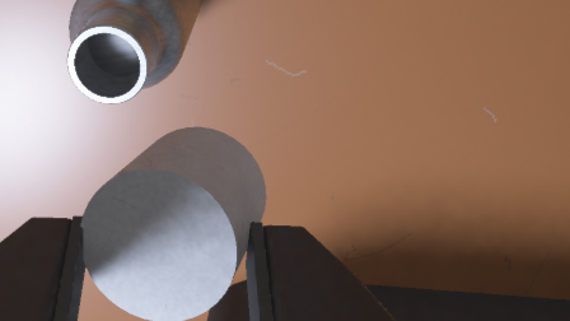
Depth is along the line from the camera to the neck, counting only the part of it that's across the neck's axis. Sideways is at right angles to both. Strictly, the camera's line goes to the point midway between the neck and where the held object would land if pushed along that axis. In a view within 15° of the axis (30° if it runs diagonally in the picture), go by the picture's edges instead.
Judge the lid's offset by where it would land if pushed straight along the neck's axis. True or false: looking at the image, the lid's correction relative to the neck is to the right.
False
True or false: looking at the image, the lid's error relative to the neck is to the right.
True
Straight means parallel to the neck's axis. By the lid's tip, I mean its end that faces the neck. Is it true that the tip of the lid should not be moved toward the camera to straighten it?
No
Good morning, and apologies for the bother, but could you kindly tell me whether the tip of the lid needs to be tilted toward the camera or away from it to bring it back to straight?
Toward
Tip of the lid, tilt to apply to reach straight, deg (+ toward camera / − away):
7°
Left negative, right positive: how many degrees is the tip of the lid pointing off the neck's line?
11°
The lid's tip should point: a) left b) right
a
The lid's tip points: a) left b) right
b
